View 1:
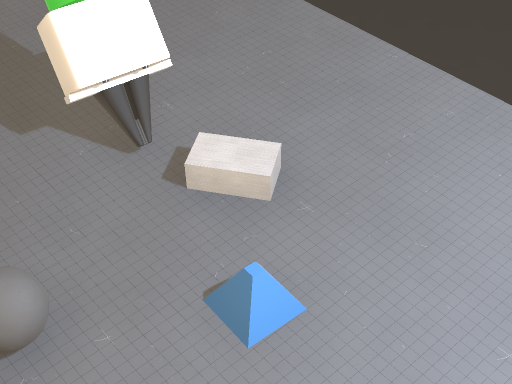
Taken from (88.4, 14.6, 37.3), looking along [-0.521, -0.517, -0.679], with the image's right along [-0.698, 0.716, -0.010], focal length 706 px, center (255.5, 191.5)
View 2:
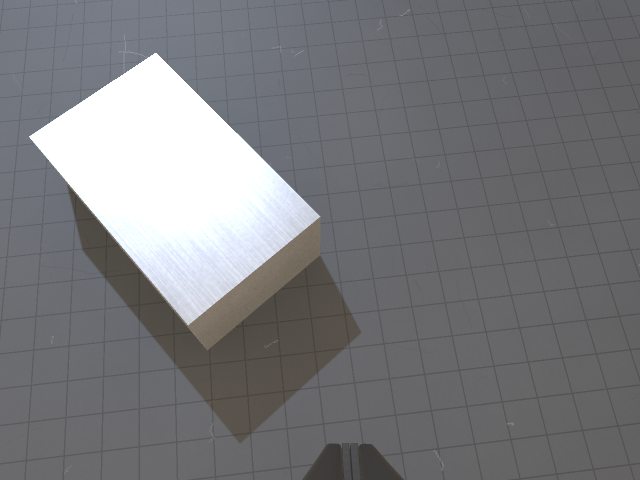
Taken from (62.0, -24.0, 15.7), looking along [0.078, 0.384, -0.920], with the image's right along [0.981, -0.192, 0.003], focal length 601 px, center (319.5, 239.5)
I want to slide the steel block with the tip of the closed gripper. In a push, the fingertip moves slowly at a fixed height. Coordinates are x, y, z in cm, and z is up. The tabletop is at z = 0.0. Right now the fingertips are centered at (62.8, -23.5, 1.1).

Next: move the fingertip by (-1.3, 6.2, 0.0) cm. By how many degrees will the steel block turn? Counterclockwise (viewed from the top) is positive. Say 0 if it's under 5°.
12

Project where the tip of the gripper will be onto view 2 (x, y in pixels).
(252, 226)

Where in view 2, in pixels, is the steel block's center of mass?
(181, 198)
